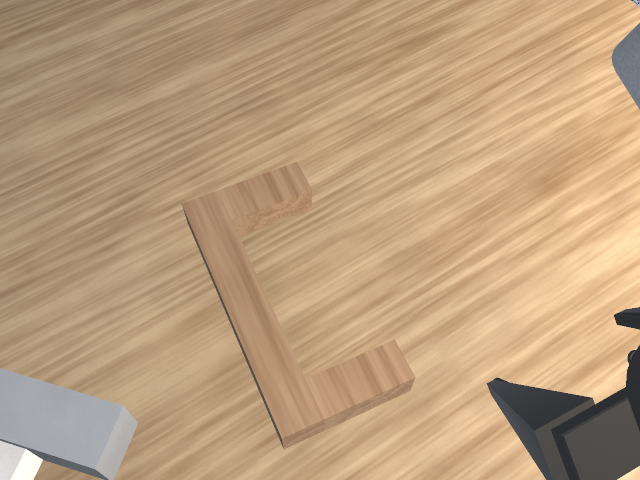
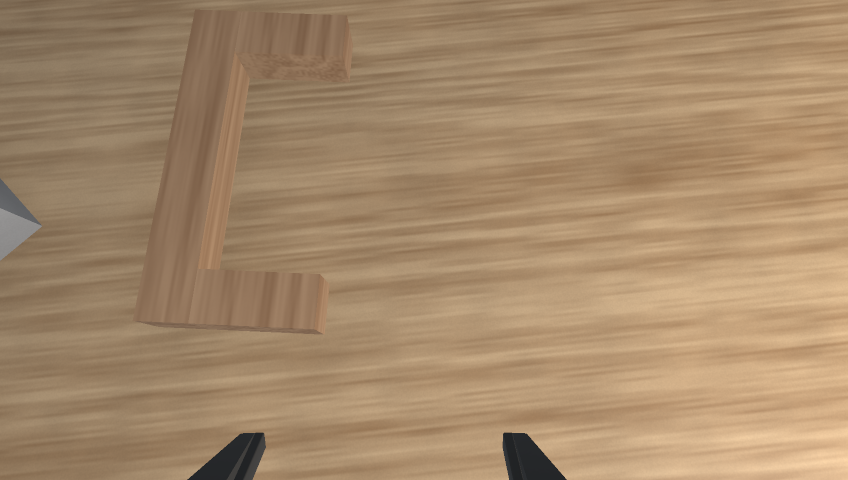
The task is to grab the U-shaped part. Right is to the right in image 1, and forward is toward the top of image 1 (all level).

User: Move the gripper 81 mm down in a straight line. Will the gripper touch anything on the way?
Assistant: No.
